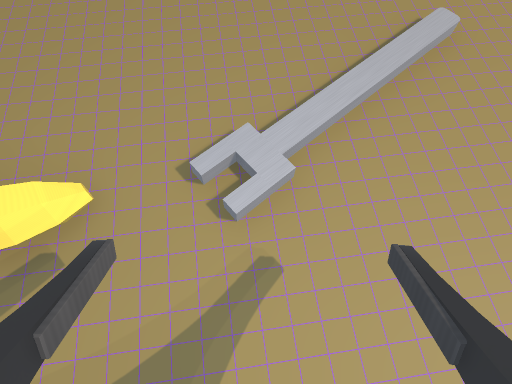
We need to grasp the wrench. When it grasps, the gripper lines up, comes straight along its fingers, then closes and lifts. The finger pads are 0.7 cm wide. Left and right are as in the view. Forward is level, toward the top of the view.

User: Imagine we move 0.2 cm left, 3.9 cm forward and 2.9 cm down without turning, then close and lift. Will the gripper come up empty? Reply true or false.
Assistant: true
